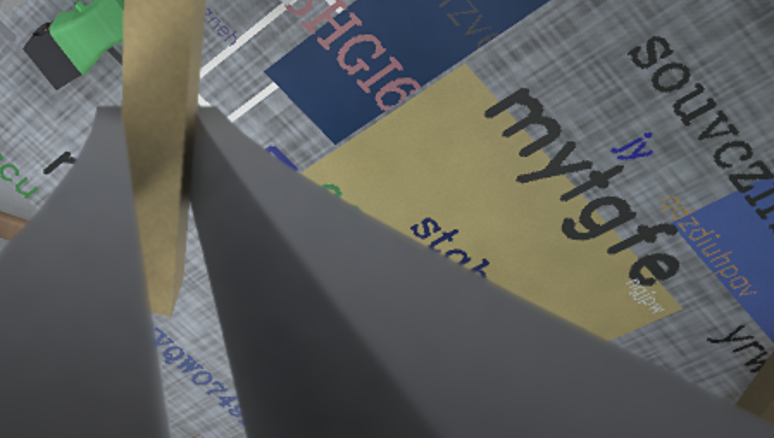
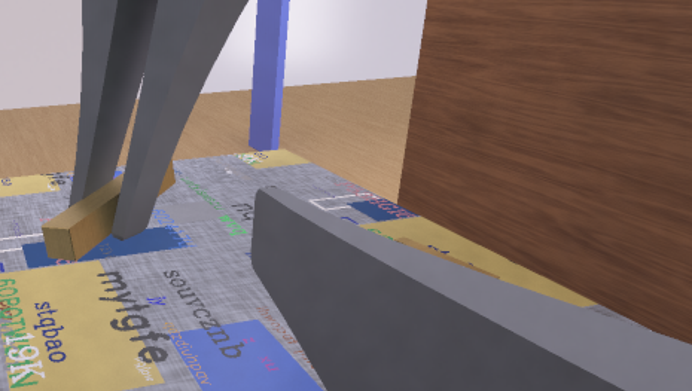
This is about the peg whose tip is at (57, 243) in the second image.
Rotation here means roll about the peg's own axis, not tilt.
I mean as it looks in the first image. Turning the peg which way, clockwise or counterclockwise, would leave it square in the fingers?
Counterclockwise

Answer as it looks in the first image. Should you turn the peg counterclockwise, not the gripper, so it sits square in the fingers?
Yes

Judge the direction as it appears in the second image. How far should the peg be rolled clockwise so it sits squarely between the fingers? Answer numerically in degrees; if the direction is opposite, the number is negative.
19
